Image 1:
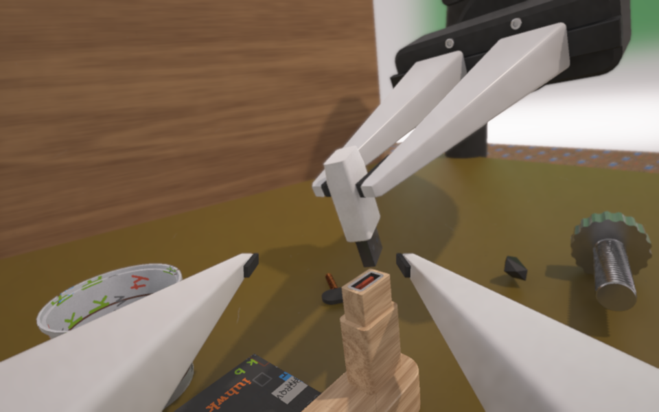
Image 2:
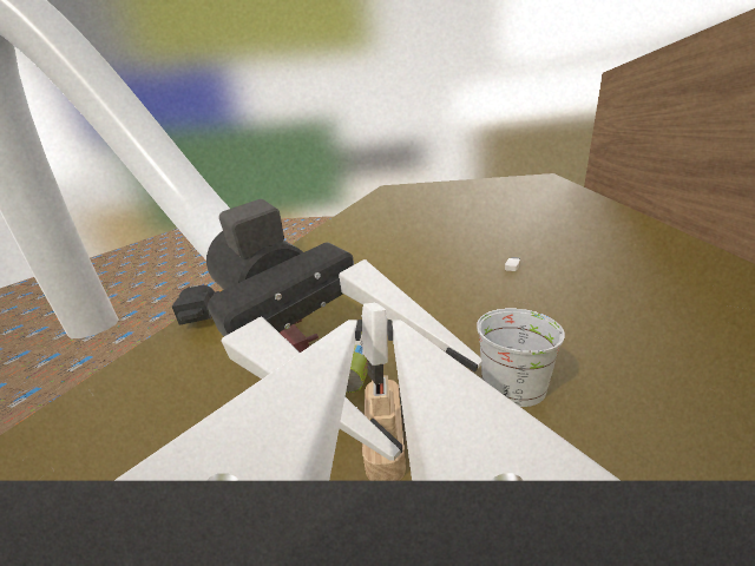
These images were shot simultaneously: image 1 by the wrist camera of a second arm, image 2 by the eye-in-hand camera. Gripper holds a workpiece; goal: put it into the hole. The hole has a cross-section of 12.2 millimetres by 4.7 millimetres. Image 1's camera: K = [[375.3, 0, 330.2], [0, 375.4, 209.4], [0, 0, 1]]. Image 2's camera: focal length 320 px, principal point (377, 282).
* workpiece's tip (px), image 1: (373, 257)
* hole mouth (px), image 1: (366, 281)
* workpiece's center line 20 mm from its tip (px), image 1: (357, 209)
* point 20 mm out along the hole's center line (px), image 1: (361, 229)
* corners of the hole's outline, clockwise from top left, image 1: (350, 286), (371, 272), (381, 275), (360, 290)
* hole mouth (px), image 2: (379, 386)
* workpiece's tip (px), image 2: (375, 378)
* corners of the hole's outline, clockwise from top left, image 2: (375, 379), (383, 378), (384, 394), (375, 394)
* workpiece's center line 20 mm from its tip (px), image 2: (374, 343)
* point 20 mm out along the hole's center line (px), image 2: (376, 356)
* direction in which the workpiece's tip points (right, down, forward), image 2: [0.01, 0.98, 0.21]
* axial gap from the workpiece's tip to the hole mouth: 0.83 cm
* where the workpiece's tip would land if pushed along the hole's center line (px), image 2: (376, 390)
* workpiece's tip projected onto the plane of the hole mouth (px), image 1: (375, 278)
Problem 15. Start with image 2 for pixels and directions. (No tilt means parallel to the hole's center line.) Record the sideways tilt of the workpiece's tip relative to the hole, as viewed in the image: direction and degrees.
Left, 6°
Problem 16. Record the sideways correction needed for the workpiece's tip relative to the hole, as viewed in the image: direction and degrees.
Right, 6°
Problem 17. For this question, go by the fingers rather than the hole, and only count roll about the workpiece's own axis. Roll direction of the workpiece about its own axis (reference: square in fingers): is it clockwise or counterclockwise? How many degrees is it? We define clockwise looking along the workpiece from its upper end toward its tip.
counterclockwise, 21°
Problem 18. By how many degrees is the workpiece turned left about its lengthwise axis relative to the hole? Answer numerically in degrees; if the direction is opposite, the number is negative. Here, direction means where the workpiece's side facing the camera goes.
-22
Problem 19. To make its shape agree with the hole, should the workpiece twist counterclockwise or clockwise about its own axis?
clockwise
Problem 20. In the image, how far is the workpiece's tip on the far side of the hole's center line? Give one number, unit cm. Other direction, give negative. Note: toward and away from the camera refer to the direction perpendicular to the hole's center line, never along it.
-0.33
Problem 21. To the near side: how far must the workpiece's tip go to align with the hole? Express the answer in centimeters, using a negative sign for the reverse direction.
-0.33
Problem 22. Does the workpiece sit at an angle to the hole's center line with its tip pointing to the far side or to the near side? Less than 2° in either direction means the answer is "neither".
near side
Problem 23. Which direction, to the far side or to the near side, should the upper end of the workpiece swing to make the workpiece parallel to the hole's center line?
near side
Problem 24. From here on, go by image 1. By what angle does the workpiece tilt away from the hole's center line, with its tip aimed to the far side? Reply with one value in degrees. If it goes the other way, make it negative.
6
